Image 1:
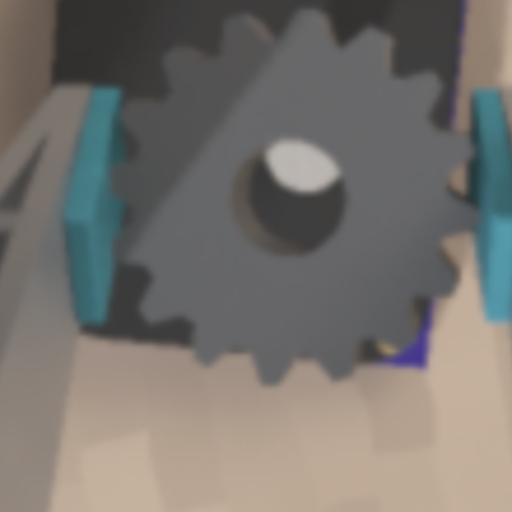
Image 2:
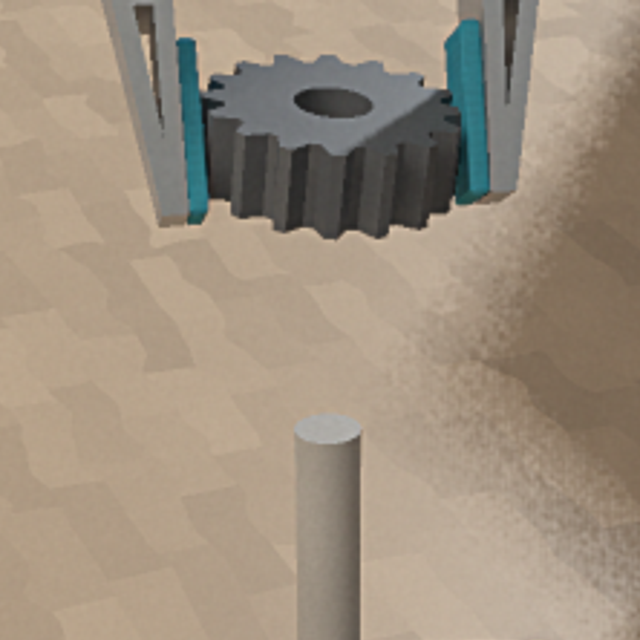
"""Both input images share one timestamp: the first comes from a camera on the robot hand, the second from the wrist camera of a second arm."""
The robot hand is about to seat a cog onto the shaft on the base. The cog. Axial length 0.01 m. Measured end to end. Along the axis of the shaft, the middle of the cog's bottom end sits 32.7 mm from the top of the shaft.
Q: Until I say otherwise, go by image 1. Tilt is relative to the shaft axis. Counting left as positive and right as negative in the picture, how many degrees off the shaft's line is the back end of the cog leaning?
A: 5°
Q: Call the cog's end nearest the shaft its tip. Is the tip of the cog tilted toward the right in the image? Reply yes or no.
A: yes
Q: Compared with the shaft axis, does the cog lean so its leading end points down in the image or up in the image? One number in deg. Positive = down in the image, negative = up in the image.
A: 3
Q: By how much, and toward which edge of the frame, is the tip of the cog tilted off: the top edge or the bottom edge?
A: 3° toward the bottom edge
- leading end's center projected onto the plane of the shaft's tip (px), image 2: (327, 425)
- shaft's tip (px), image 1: (306, 151)
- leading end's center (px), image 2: (325, 184)
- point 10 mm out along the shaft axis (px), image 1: (305, 160)
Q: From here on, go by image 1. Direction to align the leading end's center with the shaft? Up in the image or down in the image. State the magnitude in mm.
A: 0.8 mm up
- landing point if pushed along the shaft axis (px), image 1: (306, 158)
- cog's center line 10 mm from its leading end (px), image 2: (333, 104)
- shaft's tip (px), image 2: (327, 428)
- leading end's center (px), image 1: (301, 191)
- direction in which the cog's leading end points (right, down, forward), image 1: [0.10, -0.06, 0.99]
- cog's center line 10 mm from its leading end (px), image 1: (288, 199)
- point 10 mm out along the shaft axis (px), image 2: (327, 358)
